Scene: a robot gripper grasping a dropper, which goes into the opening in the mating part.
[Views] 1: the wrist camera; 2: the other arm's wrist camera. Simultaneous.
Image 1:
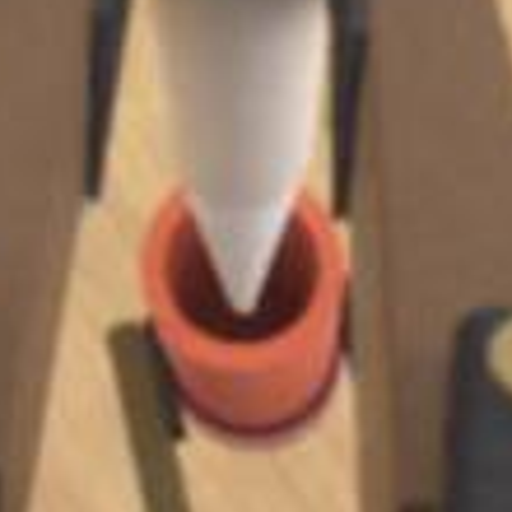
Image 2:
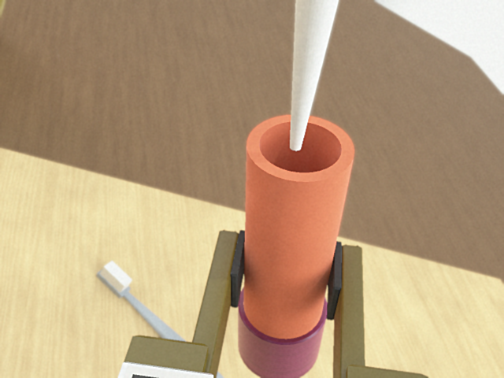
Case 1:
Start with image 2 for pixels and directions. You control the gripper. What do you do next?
Tilt the dropper's back end 2.0° to the left and 3.0° toward the viewer, pivoting on its tip. Shift the dropper 4.1 mm away from the viewer. Then push it straight in.
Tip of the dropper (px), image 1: (242, 302)
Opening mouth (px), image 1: (241, 265)
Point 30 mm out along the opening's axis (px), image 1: (233, 203)
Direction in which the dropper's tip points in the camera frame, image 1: [0.07, 0.43, 0.90]
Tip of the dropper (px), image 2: (295, 147)
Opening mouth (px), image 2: (300, 145)
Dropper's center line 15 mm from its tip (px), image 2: (305, 75)
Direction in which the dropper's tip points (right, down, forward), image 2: [-0.06, 0.76, 0.65]
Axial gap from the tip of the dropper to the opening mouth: 2.7 mm
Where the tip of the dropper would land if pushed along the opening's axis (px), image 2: (294, 158)
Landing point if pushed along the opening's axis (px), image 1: (242, 306)
